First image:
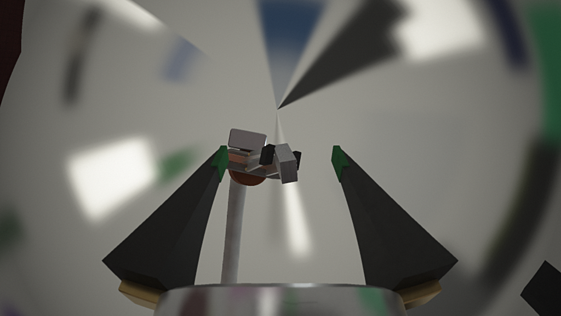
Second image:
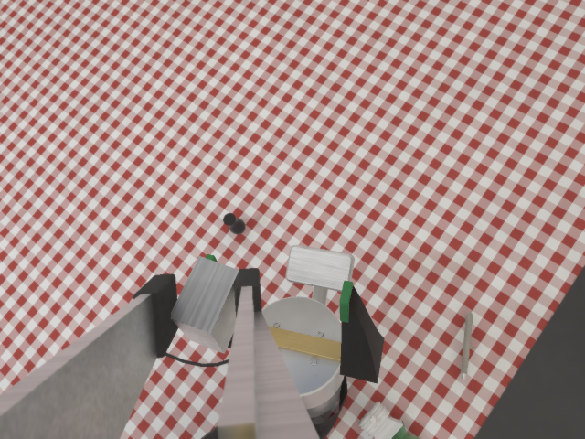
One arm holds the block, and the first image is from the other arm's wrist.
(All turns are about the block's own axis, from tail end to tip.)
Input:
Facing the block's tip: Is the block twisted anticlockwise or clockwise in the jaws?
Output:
anticlockwise
